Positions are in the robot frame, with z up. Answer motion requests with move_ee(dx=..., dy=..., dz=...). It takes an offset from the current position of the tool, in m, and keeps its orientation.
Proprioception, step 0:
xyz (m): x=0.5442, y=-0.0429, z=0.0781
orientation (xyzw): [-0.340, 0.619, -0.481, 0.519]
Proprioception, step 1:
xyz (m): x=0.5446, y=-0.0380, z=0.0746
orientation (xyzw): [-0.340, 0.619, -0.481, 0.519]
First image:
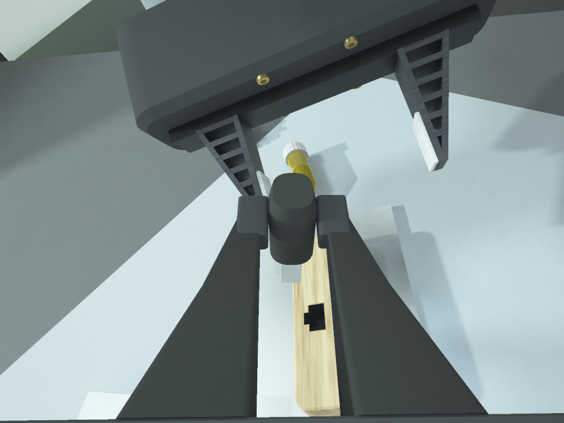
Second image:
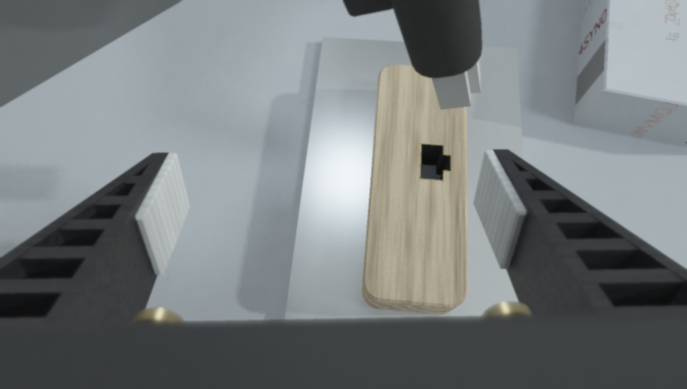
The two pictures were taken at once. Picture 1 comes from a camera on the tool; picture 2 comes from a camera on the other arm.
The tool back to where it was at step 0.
move_ee(dx=-0.0004, dy=-0.0049, dz=0.0035)
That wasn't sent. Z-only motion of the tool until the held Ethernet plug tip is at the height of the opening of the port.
move_ee(dx=0.0000, dy=0.0000, dz=-0.0396)
